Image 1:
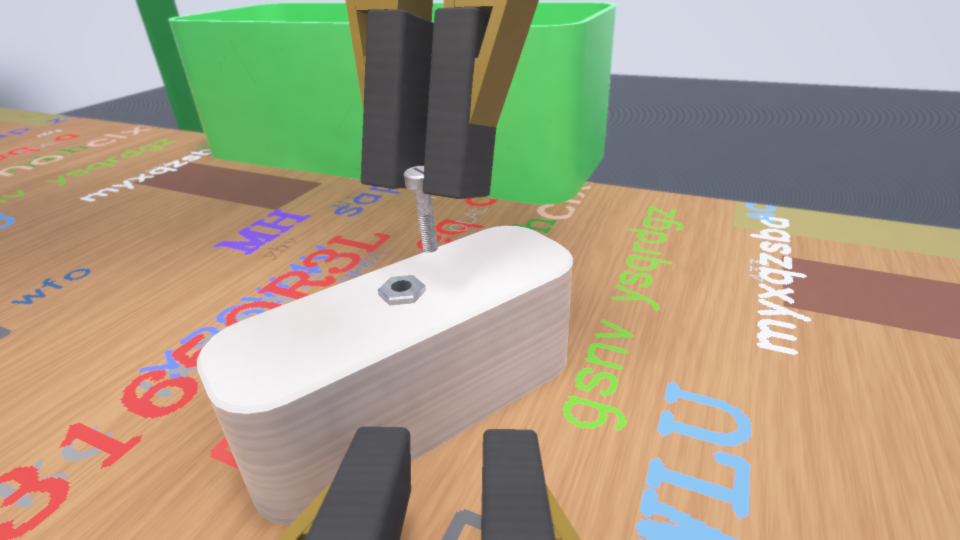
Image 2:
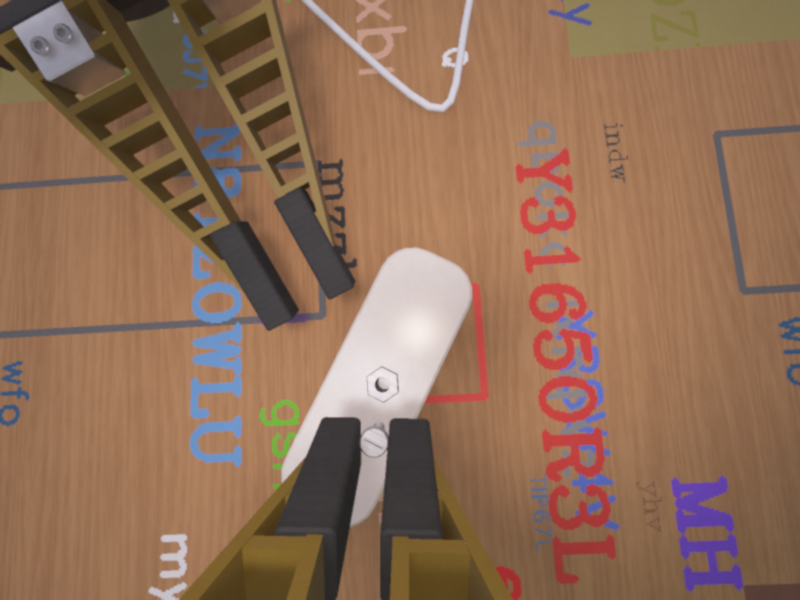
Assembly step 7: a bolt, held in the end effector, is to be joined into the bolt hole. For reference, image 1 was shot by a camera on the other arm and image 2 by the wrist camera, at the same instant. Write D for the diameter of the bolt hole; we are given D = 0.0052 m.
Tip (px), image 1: x=430, y=249
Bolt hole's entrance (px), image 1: x=401, y=285
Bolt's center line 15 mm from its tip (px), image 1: x=423, y=196
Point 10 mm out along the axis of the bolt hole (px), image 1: x=396, y=250
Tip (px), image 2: x=379, y=428
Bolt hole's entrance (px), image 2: x=382, y=384
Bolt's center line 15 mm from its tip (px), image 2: x=375, y=437
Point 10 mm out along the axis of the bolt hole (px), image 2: x=379, y=387
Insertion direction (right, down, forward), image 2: [0.04, 0.13, 0.99]
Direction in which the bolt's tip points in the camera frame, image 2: [0.01, 0.14, 0.99]
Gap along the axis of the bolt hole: 3.6 mm
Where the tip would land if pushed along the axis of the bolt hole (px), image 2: x=380, y=426
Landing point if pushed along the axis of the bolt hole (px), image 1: x=431, y=261
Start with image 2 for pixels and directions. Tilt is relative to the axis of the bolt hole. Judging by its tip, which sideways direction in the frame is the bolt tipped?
Left
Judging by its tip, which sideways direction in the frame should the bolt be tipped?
Right
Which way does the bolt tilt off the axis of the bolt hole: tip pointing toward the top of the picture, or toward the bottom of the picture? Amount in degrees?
Down, 1°
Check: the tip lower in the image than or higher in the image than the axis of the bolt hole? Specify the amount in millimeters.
Lower, 13.0 mm
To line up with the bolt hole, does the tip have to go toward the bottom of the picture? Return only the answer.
No
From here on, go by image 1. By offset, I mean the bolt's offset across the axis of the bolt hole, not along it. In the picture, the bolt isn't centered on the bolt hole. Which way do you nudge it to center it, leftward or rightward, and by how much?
Leftward, 8.4 mm
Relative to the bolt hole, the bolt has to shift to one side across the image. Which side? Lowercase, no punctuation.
left
